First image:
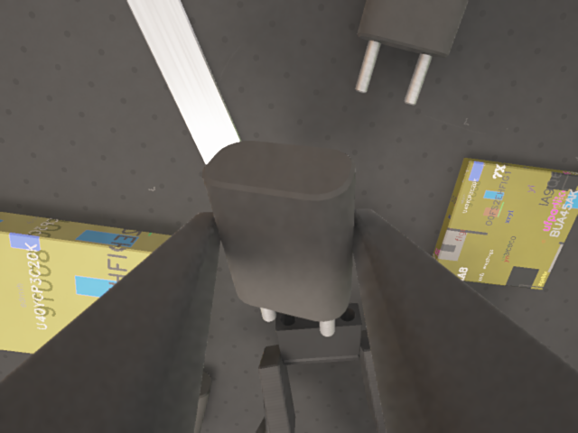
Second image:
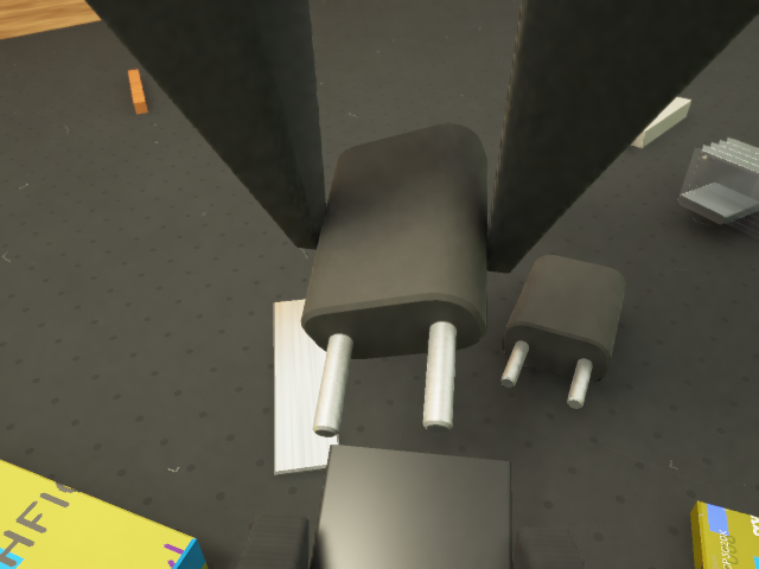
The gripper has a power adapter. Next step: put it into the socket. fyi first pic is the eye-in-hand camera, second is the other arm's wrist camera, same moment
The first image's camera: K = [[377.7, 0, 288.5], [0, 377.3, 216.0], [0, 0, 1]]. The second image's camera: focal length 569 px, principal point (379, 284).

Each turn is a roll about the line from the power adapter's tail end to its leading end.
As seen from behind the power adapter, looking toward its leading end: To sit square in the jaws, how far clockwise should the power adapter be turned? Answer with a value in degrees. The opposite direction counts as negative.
-20

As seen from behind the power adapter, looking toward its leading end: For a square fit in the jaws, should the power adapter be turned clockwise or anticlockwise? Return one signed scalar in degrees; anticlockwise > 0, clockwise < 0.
20

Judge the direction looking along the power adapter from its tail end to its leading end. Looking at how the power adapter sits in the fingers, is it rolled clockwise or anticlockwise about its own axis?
Clockwise

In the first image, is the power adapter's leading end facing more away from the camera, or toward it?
Away
